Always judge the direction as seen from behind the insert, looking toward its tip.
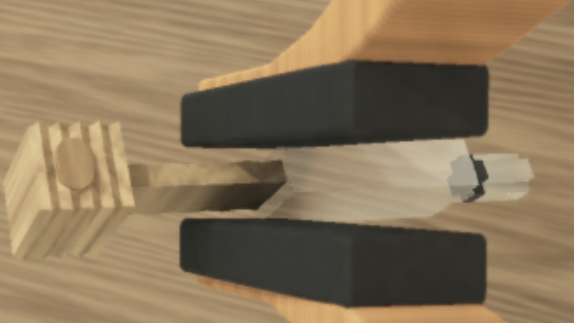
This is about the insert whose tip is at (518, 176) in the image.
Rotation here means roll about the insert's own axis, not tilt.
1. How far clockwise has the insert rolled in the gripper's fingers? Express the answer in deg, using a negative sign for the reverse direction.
-25

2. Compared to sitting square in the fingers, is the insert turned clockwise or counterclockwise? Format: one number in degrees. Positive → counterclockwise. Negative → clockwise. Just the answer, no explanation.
+25
